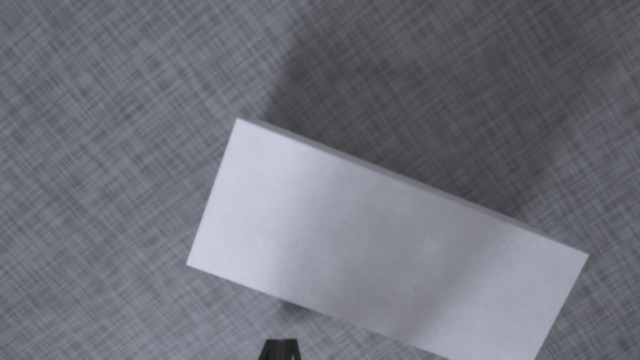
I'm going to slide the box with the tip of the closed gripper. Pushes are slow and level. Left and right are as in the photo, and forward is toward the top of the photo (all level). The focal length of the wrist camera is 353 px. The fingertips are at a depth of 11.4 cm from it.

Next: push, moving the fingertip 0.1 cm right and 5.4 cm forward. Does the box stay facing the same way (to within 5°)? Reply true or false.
false
